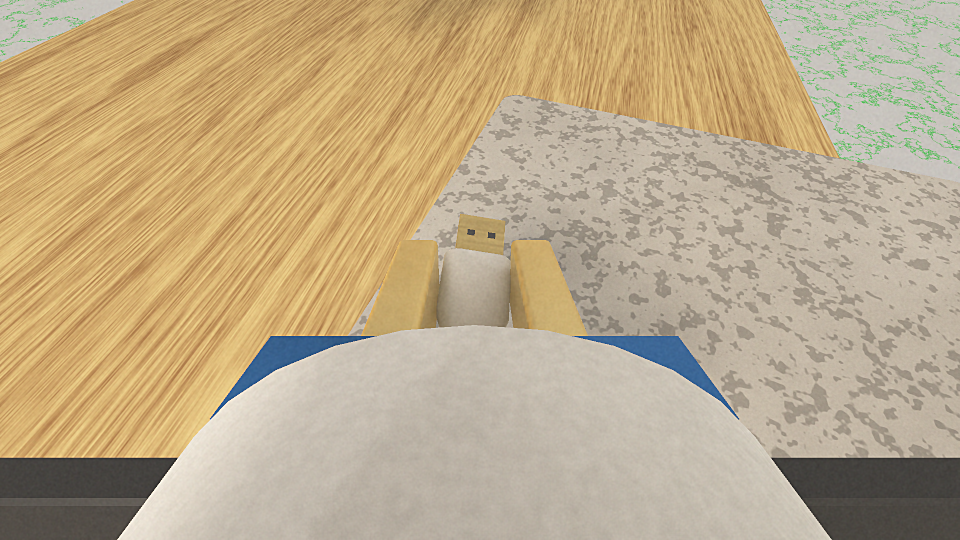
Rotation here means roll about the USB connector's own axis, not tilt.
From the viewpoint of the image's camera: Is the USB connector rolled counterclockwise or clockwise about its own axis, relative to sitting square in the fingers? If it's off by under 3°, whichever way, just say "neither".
clockwise
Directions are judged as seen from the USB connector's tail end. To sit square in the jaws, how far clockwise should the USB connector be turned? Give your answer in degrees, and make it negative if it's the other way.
-8.2
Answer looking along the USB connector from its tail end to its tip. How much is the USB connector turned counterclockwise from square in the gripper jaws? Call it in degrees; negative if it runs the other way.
-8.2
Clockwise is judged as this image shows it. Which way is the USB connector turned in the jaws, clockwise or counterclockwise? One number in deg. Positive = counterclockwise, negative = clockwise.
-8.2
